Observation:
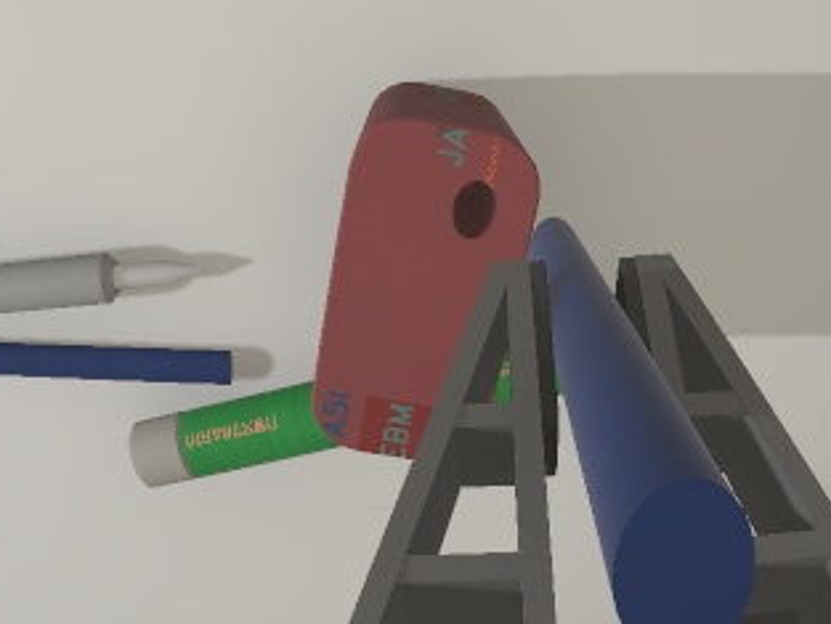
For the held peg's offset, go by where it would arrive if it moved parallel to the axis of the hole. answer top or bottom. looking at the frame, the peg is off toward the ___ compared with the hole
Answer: top

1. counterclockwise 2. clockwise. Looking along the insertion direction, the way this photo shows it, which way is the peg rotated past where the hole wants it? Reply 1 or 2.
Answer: 1

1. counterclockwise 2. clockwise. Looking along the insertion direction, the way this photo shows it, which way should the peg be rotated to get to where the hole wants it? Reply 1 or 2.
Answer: 2

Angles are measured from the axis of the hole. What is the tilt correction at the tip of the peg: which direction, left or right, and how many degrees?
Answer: Left, 4°

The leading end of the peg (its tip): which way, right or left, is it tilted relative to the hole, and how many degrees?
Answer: Right, 4°

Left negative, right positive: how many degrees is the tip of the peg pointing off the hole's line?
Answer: 4°

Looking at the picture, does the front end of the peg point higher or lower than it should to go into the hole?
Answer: lower

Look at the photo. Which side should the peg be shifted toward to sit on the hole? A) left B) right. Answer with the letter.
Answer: A

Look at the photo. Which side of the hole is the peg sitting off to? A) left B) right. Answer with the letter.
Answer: B

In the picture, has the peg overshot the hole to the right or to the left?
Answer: It has overshot to the right.
